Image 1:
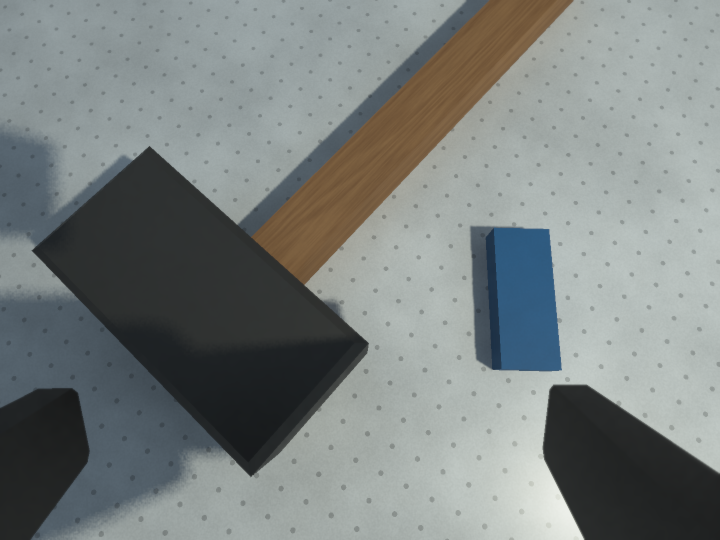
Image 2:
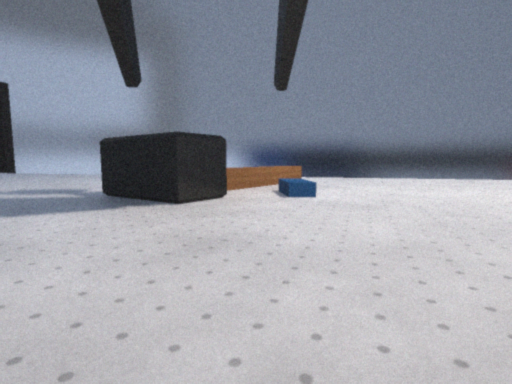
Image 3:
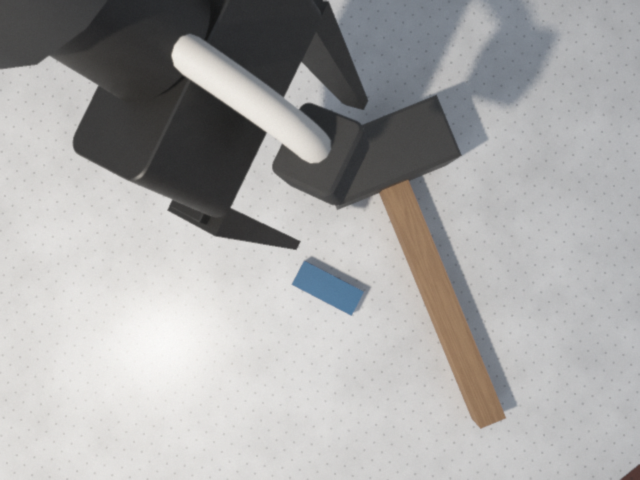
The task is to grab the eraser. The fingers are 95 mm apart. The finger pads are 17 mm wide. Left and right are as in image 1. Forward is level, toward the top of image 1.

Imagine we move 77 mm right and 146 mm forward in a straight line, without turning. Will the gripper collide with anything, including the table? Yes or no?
No
